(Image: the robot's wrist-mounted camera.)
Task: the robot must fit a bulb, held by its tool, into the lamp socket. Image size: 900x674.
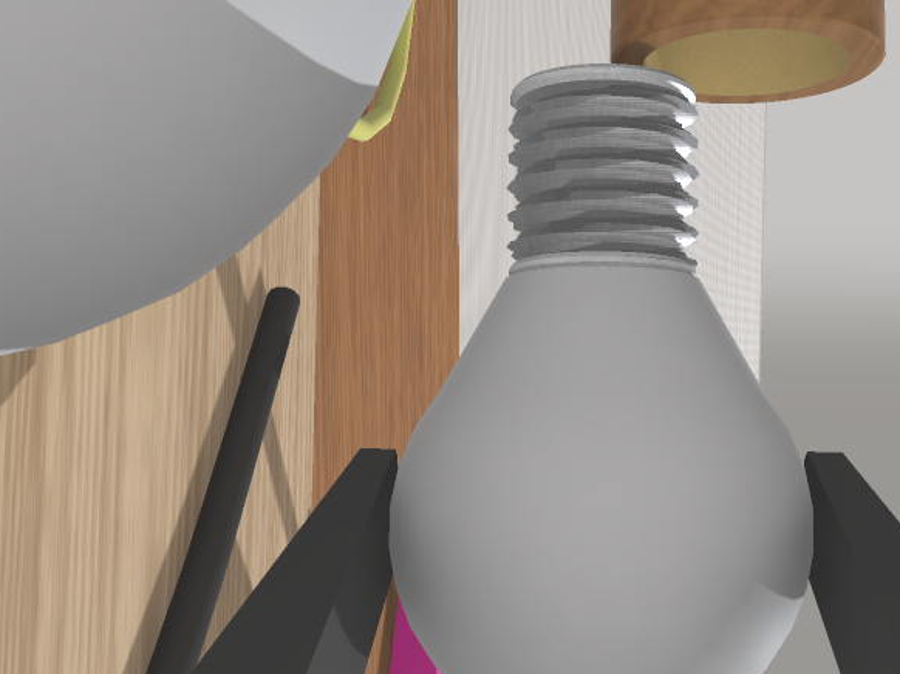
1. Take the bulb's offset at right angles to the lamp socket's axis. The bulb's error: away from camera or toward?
Away from the camera.

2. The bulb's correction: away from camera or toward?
Toward the camera.

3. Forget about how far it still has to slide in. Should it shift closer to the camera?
Yes

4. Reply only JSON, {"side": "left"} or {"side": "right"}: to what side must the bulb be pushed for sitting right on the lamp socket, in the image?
{"side": "right"}

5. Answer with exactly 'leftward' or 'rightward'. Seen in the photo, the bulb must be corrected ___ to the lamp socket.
rightward
